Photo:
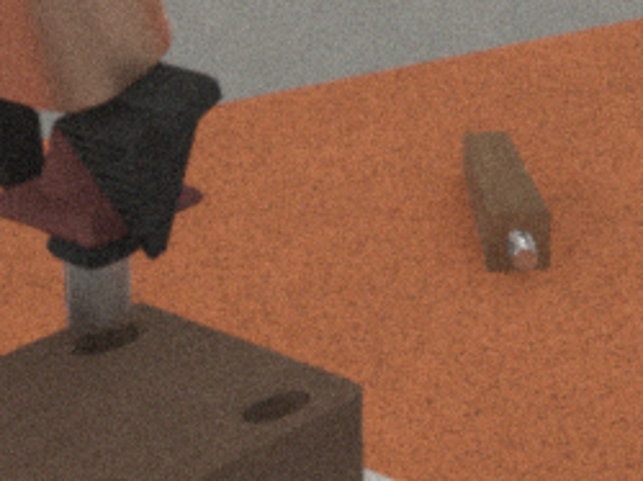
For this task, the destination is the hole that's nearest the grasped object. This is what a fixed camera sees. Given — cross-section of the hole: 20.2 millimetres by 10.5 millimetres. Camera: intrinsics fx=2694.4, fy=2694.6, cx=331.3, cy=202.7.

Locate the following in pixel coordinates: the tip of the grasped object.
[99, 317]
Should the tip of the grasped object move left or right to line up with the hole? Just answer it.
Right
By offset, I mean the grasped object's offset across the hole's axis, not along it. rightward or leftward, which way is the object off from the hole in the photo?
leftward
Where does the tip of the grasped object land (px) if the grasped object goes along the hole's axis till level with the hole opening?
[100, 338]
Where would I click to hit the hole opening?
[108, 338]
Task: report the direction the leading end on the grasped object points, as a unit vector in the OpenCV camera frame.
[0.01, 0.93, 0.38]
